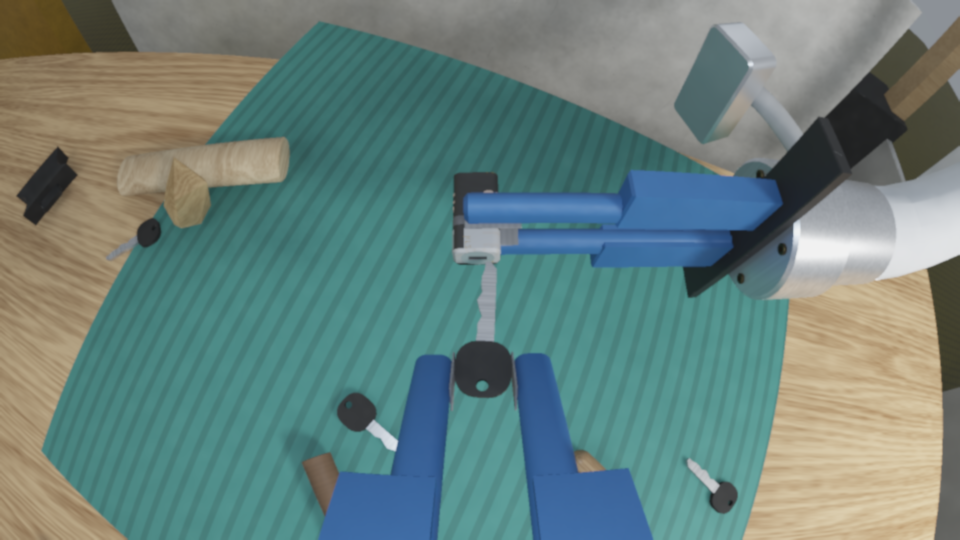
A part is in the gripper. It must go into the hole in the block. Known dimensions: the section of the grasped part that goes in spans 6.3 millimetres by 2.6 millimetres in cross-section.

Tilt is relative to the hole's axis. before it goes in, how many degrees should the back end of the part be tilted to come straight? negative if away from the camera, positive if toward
-5°

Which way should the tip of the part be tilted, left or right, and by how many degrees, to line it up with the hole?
Left, 3 degrees

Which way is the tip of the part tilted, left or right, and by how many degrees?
Right, 3 degrees

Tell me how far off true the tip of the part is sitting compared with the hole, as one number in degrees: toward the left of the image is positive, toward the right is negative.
-3°

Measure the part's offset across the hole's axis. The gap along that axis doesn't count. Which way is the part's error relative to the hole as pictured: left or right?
Right

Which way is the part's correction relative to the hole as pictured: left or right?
Left
